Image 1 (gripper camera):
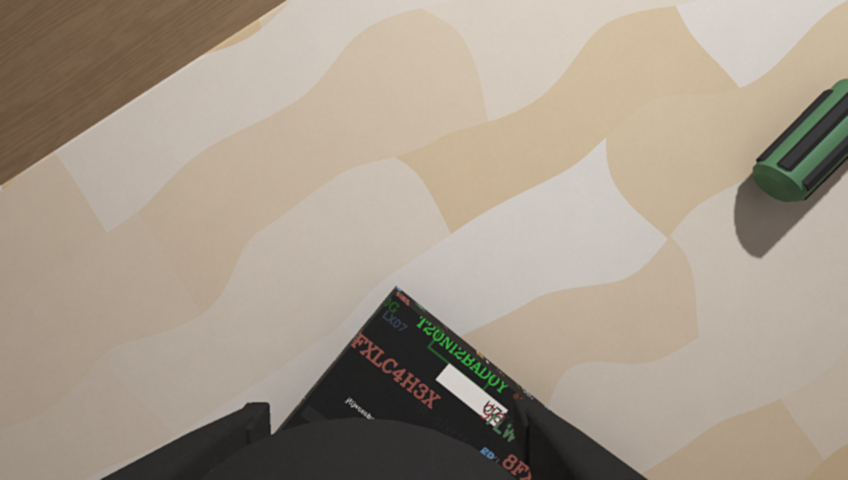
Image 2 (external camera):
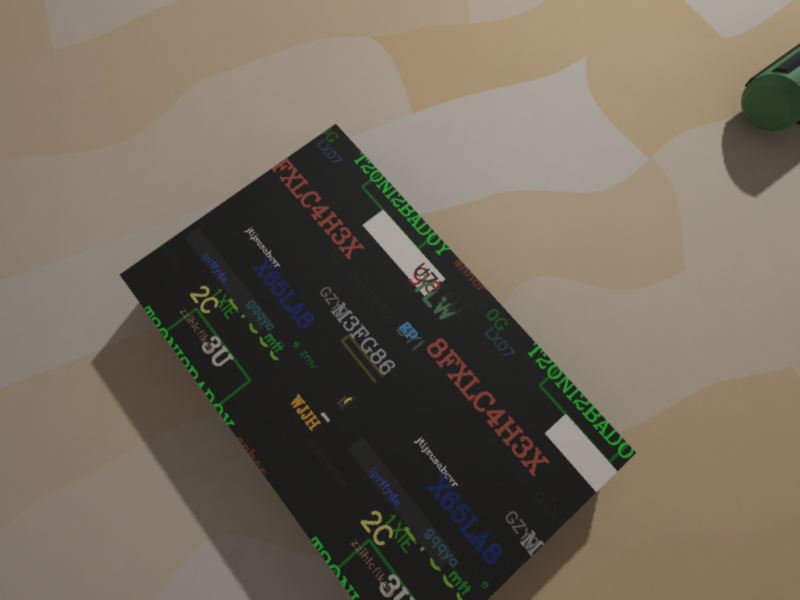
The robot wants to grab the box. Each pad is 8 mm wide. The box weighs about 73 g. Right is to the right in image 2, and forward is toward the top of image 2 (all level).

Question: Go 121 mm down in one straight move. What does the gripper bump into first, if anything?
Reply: The table
